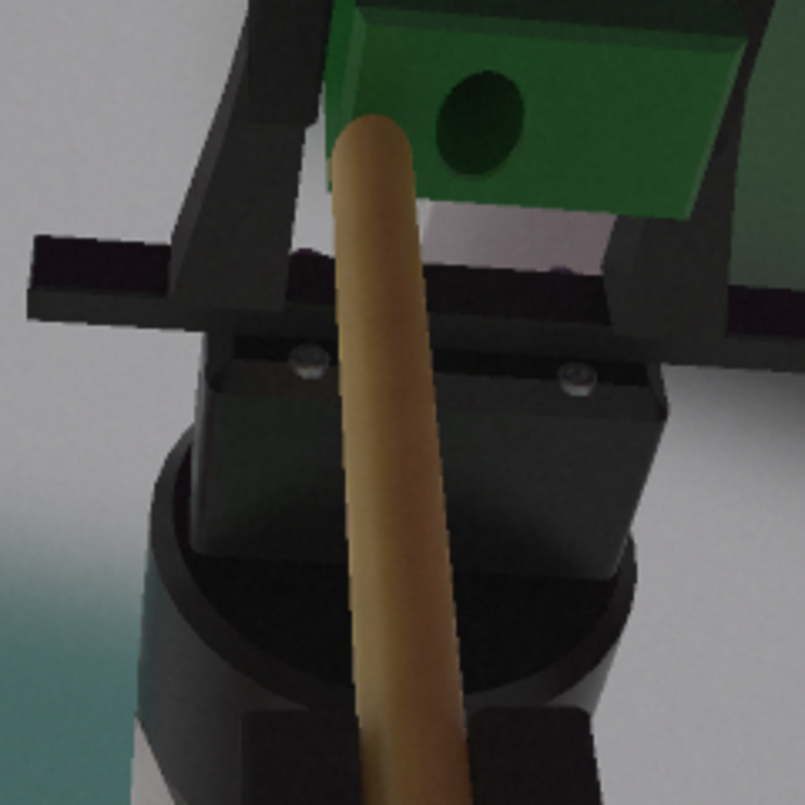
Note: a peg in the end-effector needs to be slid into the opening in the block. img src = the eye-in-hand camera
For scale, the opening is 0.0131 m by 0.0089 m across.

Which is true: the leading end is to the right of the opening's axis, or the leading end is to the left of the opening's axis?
Left
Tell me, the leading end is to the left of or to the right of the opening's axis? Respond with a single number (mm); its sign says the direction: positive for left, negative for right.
11.2
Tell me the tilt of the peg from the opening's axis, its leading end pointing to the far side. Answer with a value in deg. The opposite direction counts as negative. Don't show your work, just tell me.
-0.1
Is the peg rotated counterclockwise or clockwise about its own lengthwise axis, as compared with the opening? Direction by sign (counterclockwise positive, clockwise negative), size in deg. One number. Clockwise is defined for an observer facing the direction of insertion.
5.9
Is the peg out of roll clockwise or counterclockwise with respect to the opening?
Counterclockwise
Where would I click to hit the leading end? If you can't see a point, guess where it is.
(371, 165)
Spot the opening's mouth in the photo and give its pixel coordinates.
(480, 127)
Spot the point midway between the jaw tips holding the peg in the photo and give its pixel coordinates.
(411, 743)
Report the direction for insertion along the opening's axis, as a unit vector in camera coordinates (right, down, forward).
[-0.01, -0.73, 0.69]
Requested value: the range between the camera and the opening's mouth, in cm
20.2 cm
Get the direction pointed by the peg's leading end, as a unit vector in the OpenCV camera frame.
[-0.01, -0.73, 0.69]
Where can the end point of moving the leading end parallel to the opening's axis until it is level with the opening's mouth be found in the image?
(369, 130)
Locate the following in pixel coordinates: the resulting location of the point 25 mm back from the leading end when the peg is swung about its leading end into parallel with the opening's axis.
(381, 336)
